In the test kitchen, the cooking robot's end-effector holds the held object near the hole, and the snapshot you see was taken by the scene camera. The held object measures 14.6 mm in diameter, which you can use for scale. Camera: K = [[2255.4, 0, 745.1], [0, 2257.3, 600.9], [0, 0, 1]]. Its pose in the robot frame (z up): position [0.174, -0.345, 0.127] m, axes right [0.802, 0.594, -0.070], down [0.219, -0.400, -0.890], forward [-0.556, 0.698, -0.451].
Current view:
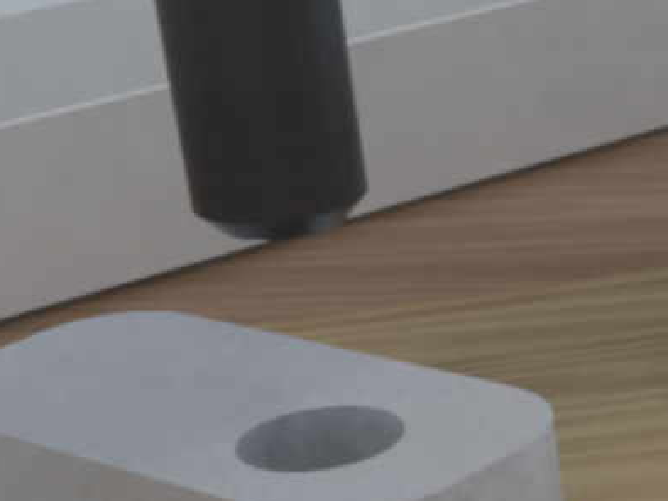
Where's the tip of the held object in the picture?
(284, 220)
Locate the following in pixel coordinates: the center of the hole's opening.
(320, 437)
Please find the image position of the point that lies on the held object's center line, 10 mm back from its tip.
(264, 102)
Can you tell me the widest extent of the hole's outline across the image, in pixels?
172 px
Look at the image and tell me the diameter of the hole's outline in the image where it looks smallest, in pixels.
62 px
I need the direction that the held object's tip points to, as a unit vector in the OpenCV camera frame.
[0.07, 0.89, 0.45]
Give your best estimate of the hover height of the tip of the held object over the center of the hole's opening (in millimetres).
19.7 mm
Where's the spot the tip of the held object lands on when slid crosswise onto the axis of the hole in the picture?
(284, 220)
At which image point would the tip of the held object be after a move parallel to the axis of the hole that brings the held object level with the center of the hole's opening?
(320, 438)
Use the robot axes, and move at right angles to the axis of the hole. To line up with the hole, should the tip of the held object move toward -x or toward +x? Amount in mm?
-x, 0.1 mm
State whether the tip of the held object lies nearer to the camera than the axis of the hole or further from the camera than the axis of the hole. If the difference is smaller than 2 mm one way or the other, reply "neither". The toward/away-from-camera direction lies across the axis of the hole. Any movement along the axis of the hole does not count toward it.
neither
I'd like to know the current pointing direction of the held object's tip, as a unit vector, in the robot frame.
[0.00, 0.00, -1.00]
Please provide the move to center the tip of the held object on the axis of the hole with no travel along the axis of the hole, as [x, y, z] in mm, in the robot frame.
[-0.1, 0.0, 0.0]
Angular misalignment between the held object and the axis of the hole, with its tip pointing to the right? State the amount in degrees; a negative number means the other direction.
-0.2
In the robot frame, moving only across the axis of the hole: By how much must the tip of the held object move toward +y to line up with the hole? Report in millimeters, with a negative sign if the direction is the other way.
0.0
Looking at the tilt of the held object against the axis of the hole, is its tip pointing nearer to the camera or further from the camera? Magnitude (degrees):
0.0°
